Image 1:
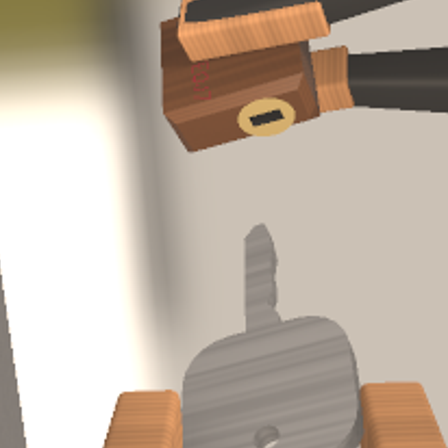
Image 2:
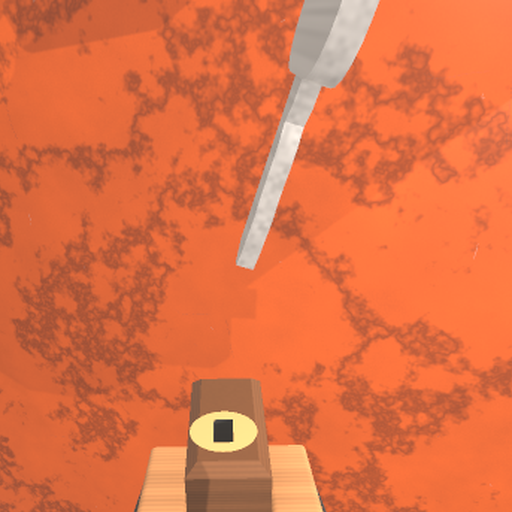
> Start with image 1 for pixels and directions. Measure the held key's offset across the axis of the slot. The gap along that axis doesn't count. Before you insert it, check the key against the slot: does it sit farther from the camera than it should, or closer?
Closer

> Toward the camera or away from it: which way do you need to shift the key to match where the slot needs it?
Away

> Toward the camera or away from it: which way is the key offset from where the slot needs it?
Toward

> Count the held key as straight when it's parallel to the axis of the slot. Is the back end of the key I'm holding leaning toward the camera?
Yes.

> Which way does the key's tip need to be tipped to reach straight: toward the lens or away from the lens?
Toward the lens, by 18.3°.

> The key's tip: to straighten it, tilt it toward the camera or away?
Toward, by 18.3°.

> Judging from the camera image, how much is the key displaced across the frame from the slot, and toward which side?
3.4 mm toward the left

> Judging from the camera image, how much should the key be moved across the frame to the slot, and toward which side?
3.4 mm toward the right

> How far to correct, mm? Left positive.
-3.4 mm

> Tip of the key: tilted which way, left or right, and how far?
2.0° to the right
